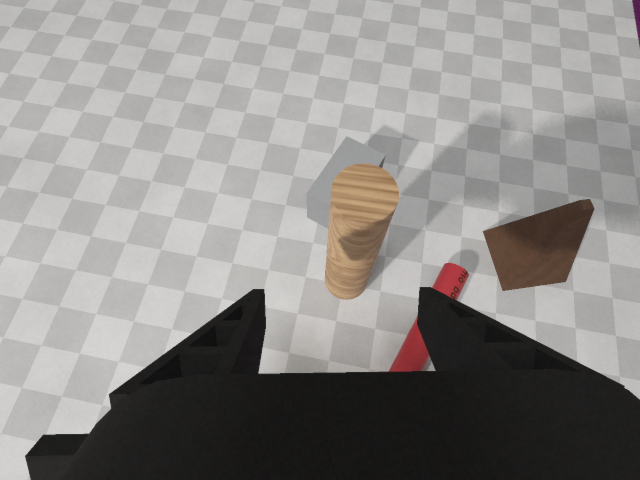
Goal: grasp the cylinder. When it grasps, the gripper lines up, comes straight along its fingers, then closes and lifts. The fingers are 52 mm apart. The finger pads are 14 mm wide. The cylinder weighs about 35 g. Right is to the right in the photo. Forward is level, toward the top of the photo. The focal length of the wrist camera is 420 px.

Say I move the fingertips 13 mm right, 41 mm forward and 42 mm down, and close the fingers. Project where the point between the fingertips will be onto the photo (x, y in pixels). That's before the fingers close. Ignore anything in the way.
(362, 245)

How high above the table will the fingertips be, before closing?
65 mm

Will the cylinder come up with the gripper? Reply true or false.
true

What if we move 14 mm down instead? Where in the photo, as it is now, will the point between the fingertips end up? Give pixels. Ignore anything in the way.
(339, 317)

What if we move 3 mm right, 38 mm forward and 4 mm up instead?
(348, 203)

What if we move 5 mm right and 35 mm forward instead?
(352, 214)

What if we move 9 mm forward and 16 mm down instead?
(338, 294)

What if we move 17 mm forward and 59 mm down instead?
(333, 303)

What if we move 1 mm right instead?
(345, 307)

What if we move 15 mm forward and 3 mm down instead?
(340, 267)
